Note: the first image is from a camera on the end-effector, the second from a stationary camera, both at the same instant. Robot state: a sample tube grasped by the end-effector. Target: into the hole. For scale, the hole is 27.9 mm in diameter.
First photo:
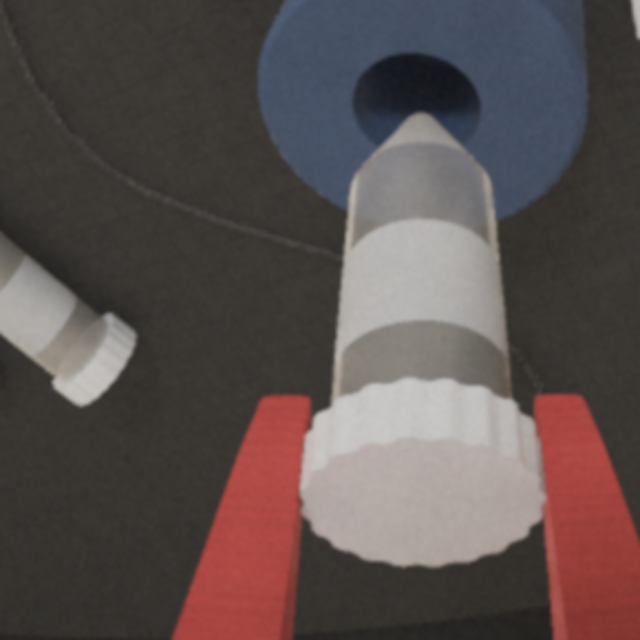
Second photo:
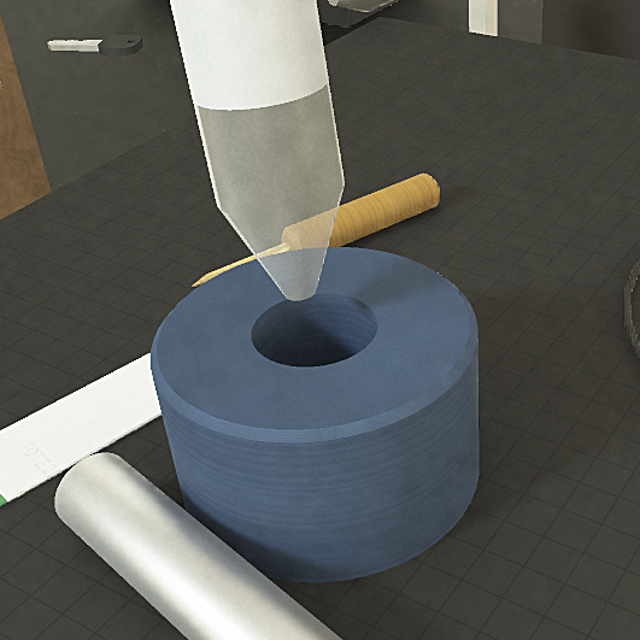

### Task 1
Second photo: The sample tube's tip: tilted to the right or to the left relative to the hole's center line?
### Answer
Right

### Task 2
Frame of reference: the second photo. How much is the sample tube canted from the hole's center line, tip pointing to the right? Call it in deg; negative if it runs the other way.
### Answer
3

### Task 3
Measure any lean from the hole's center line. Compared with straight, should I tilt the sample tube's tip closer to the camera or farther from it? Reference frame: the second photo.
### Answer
Farther from the camera.

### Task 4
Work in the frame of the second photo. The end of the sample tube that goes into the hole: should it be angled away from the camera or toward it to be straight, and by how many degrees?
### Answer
Away from the camera, 6°

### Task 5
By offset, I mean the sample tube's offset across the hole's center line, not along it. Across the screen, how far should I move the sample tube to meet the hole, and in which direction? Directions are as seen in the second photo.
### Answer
2.1 mm to the right

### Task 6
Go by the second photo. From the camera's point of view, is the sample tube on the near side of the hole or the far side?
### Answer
The far side.
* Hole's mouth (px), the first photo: (416, 108)
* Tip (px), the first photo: (421, 126)
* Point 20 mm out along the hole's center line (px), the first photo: (403, 164)
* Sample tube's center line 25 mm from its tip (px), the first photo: (421, 203)
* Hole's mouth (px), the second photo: (314, 328)
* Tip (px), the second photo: (300, 293)
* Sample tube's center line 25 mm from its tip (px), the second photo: (279, 185)
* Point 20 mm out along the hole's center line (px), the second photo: (304, 250)
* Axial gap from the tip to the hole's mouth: 8.6 mm
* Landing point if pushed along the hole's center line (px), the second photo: (304, 325)
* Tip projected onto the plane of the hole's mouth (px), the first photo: (426, 103)

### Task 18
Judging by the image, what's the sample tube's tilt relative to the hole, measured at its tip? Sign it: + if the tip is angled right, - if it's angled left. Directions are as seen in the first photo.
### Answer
-7°

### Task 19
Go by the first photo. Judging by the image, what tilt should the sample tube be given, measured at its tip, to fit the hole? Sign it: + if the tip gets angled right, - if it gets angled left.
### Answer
7°
